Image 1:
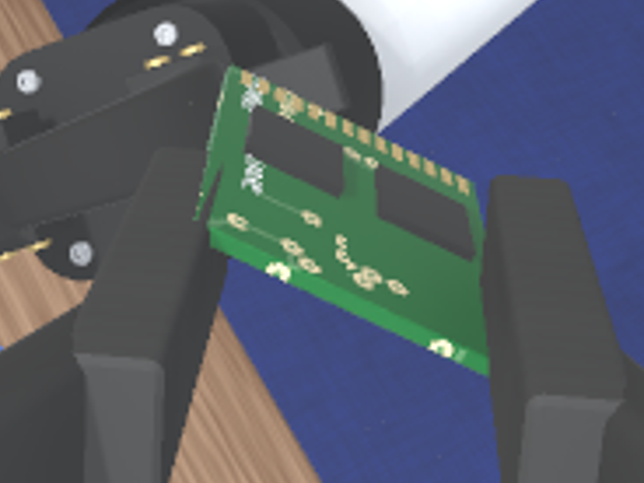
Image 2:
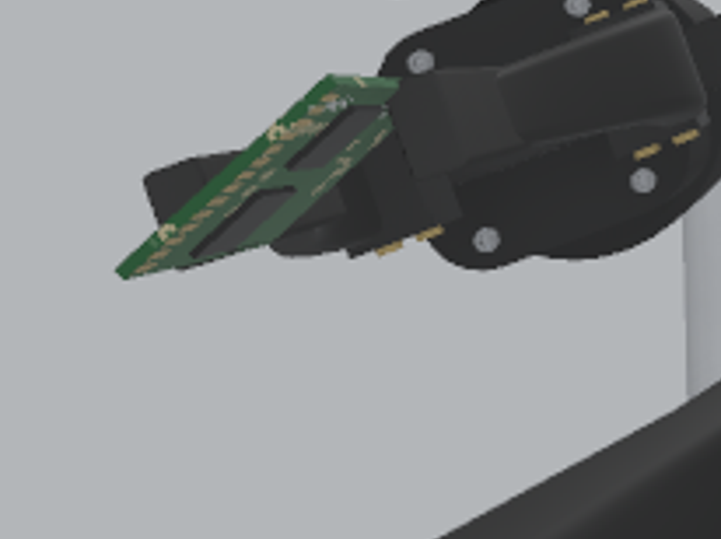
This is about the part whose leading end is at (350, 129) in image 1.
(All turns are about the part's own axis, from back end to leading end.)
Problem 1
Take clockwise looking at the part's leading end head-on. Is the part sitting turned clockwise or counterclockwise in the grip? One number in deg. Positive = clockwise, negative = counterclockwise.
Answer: -24

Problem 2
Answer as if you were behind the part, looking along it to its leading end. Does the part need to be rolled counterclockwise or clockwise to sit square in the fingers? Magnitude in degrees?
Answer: Counterclockwise, 24 degrees

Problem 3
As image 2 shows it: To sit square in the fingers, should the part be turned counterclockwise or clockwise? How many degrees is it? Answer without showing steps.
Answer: Clockwise, 24 degrees

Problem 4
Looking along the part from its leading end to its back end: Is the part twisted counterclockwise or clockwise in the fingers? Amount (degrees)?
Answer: Counterclockwise, 24 degrees
